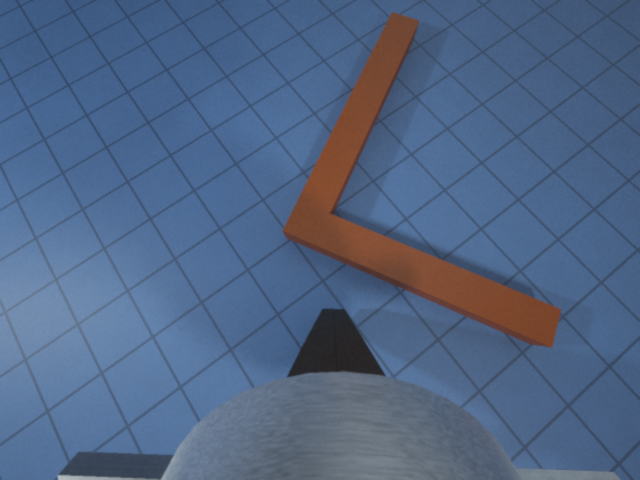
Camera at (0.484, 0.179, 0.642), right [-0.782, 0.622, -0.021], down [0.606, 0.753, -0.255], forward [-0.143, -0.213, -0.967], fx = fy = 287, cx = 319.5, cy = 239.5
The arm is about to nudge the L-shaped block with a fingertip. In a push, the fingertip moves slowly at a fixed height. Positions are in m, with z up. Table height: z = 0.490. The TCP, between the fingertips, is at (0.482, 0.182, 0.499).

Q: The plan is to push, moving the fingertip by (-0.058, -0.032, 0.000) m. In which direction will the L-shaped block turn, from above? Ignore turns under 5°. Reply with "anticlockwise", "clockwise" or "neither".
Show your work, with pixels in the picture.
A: The push goes from (333, 317) to (379, 198).
In the picture, it goes mostly up.
The center of mass is at (384, 183).
The push's line passes through the center of mass.
Pushing up, through the center of mass, slides it with almost no turn.
Answer: neither
